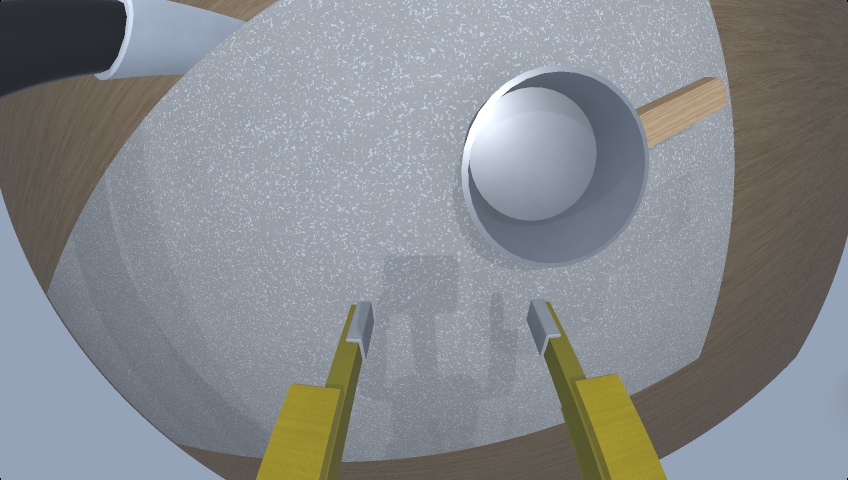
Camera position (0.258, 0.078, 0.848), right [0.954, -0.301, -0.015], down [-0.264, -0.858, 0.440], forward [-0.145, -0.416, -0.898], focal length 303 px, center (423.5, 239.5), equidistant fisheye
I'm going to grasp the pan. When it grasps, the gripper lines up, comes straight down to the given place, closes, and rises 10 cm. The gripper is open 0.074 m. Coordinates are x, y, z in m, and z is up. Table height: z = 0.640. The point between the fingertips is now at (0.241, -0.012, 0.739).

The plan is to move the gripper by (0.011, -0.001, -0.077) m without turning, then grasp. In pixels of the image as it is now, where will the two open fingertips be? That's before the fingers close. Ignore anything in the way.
(406, 236) and (513, 235)

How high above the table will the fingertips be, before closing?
0.022 m

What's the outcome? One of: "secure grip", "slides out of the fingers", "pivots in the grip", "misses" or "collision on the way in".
collision on the way in
